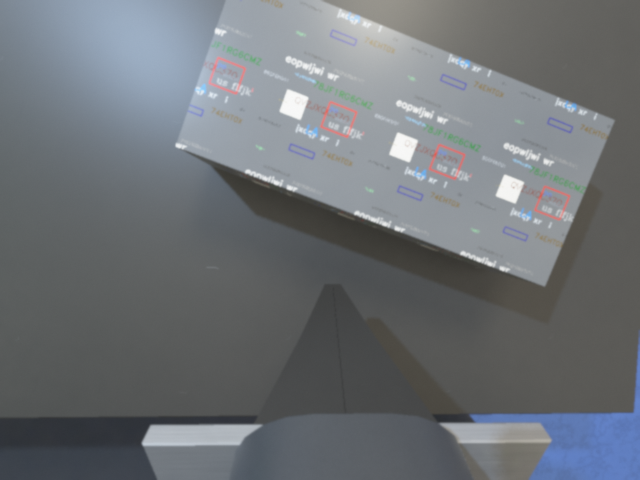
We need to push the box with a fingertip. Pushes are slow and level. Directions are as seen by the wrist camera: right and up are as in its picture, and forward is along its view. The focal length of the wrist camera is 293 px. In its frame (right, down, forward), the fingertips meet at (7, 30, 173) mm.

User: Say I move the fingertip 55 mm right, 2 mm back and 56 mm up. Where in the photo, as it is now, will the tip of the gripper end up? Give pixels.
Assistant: (427, 196)

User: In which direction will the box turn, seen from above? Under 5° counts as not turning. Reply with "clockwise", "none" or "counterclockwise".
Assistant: counterclockwise
